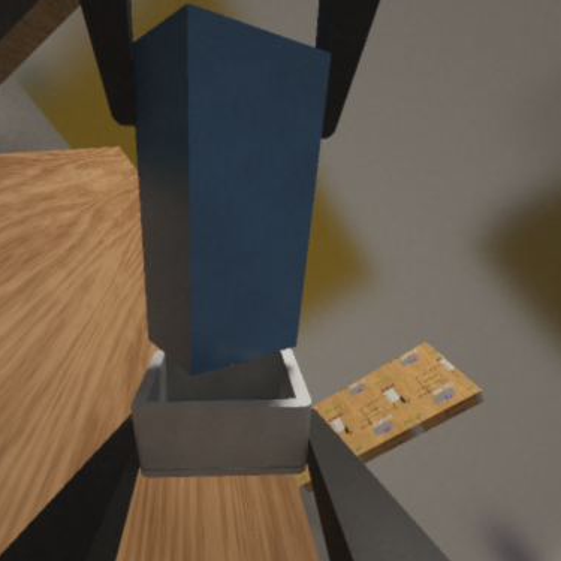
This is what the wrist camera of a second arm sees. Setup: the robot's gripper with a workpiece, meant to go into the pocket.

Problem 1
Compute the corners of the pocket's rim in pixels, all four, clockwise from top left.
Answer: [164, 354], [281, 351], [296, 398], [145, 402]
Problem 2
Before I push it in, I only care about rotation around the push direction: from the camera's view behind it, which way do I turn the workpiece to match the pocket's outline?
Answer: Clockwise
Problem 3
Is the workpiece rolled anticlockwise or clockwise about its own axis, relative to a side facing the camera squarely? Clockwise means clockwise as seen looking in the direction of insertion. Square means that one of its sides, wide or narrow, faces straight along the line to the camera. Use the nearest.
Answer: Anticlockwise
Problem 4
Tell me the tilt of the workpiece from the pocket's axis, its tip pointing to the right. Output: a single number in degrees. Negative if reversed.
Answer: -3
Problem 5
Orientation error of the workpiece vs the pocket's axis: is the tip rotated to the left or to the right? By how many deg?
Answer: 3° left
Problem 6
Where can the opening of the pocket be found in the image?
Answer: [222, 373]
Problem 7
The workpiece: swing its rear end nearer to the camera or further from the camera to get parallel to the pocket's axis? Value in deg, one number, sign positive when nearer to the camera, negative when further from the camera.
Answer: -1
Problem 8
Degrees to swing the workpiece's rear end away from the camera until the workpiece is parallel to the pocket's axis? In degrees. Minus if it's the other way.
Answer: 1
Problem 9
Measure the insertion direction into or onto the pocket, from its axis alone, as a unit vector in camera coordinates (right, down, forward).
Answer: [0.01, 0.92, 0.40]
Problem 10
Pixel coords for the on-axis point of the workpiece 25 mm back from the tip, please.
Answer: [224, 266]
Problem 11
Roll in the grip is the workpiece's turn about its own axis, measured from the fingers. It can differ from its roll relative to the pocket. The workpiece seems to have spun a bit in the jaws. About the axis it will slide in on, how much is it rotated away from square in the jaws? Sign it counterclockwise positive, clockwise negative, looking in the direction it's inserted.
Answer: 27°
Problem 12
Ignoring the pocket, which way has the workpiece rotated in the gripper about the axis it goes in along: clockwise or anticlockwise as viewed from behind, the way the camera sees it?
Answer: anticlockwise
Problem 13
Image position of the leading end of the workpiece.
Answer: [222, 343]
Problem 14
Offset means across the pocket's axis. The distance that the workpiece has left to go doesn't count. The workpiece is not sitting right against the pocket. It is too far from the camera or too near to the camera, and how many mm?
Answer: Too far from the camera, by 7.9 mm.
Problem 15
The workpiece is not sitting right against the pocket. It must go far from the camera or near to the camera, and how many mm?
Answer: Near to the camera, by 7.9 mm.
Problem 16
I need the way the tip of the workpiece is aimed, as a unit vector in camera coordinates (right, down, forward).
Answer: [-0.04, 0.91, 0.41]
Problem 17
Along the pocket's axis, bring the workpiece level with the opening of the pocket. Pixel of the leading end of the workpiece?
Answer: [222, 362]
